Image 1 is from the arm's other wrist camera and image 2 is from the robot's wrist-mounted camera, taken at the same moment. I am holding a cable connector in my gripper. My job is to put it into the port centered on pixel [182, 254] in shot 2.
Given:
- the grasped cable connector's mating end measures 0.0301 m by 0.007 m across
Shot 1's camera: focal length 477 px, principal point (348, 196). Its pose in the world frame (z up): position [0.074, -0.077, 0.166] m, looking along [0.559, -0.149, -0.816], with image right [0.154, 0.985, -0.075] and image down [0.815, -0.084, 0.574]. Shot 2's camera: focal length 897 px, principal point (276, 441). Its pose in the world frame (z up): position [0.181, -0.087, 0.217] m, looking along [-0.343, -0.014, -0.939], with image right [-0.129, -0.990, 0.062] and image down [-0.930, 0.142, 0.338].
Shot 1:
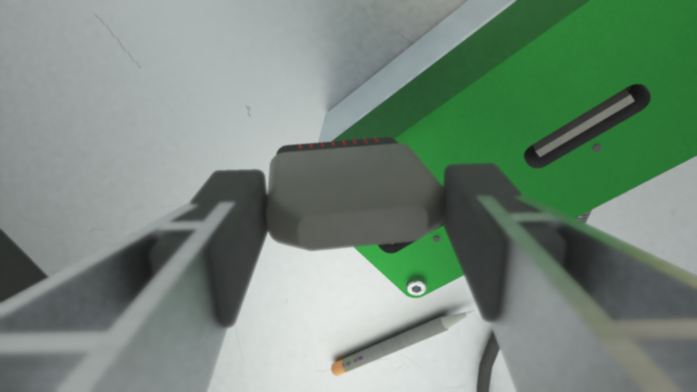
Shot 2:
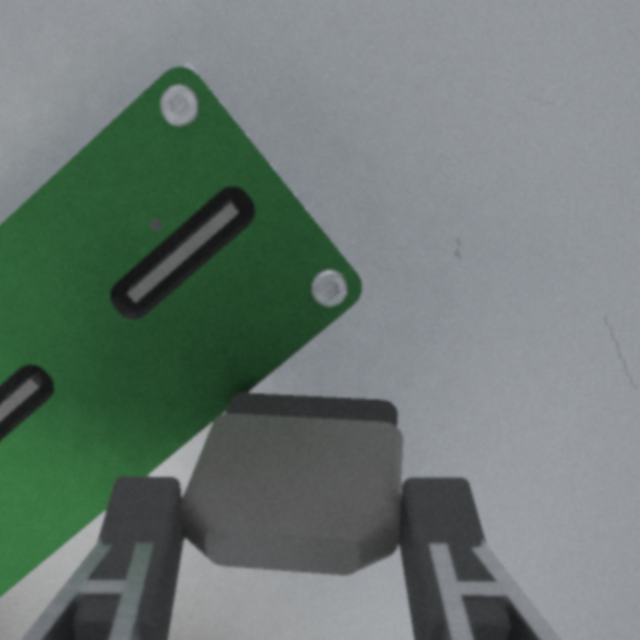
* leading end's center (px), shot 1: (338, 154)
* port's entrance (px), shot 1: (422, 224)
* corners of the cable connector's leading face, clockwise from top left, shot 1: (274, 145), (398, 135), (398, 162), (277, 173)
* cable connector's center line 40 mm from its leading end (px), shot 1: (363, 228)
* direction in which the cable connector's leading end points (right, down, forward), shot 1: [-0.13, -0.39, 0.91]
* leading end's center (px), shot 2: (313, 412)
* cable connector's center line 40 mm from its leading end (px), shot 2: (281, 552)
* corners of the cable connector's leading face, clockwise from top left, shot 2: (229, 390), (398, 399), (396, 433), (231, 424)
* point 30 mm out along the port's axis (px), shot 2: (174, 284)
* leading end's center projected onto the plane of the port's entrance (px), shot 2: (308, 399)
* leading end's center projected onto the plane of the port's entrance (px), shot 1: (340, 139)

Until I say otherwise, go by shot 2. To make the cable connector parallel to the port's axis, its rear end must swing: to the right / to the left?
right

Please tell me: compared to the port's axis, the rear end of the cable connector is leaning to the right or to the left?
left

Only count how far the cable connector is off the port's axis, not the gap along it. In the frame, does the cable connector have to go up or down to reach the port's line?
It has to go up in the frame.

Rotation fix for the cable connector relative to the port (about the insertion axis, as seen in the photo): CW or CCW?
CCW

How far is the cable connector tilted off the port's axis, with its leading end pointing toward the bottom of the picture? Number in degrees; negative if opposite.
-12

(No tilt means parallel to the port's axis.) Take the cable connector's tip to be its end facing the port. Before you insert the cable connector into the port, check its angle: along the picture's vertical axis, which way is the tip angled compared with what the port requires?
Up

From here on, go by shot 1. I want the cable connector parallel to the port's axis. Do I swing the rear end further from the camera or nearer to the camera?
further

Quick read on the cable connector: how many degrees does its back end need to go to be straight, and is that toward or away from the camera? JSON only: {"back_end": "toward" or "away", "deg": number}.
{"back_end": "away", "deg": 12}
